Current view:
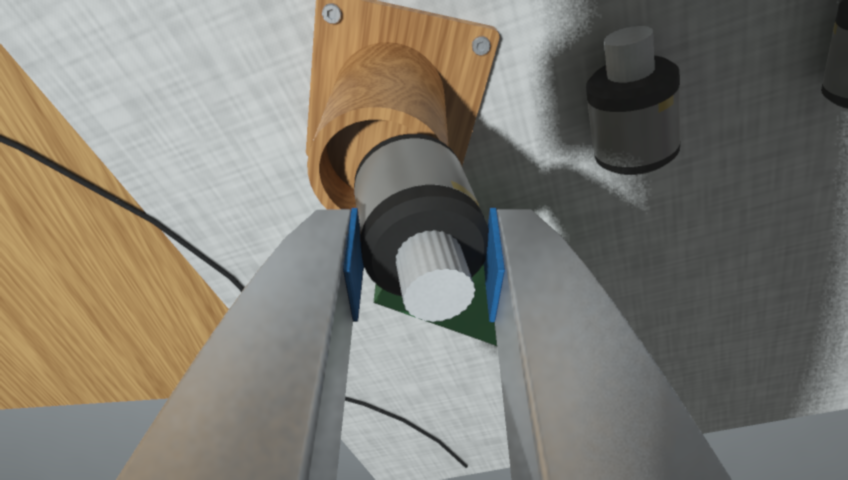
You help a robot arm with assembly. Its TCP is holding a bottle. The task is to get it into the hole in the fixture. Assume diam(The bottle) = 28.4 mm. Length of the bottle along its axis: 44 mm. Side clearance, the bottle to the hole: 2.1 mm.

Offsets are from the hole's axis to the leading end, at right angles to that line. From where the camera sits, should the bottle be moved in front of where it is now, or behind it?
behind

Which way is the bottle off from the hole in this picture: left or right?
right

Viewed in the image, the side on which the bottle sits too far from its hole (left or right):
Right

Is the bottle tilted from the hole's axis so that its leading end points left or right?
left

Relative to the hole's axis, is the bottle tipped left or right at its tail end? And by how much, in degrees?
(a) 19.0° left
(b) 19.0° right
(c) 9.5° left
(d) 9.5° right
d

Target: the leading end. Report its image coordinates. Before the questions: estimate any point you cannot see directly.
[407, 179]

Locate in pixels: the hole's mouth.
[379, 175]

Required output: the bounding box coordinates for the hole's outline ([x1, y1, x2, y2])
[319, 119, 438, 222]

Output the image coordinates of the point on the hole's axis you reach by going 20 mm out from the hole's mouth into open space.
[373, 217]

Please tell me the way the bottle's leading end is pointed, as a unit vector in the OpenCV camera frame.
[-0.17, -0.61, 0.77]

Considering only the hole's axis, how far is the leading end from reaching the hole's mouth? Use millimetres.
4.8 mm

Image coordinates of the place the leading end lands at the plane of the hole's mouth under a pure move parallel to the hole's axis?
[408, 170]
